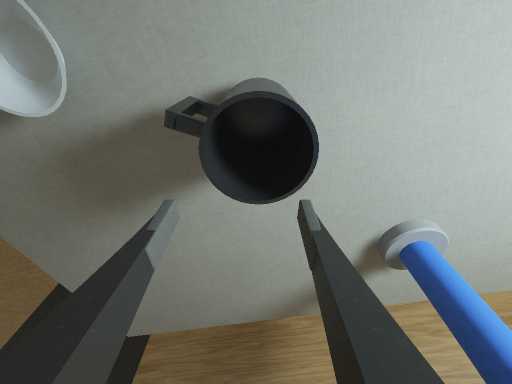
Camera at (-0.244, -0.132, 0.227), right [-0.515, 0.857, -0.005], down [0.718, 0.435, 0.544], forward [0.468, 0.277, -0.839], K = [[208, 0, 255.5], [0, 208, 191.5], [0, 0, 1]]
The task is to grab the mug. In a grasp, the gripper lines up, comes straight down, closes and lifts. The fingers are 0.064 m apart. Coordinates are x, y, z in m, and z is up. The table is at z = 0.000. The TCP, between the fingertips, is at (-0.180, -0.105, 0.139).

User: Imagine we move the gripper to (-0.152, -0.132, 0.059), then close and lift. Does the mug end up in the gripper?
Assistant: Yes.
